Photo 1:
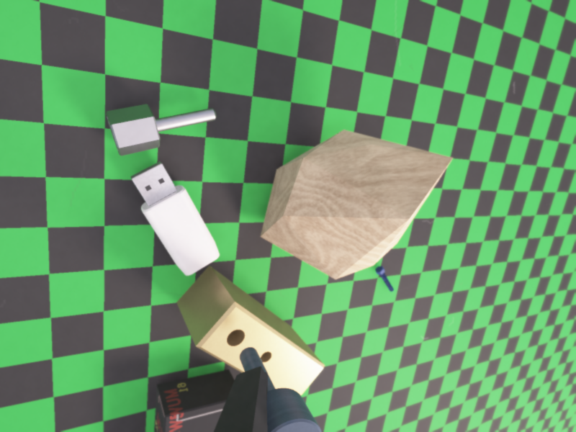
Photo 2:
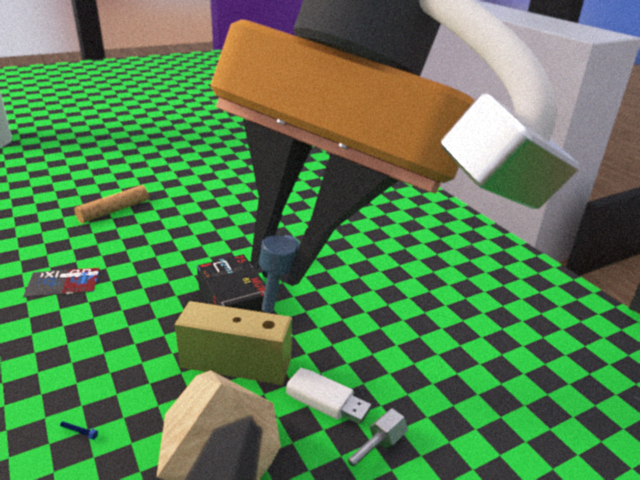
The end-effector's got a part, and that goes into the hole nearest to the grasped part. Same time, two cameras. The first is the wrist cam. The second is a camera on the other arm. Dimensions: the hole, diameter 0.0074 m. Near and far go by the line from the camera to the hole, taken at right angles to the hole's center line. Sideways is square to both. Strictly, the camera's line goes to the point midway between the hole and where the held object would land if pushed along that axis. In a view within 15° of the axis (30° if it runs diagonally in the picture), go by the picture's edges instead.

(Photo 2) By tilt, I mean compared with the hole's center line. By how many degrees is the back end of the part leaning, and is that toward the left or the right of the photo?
9°, toward the right.
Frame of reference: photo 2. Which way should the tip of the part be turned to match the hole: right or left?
Right
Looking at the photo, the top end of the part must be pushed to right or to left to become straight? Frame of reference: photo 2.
left
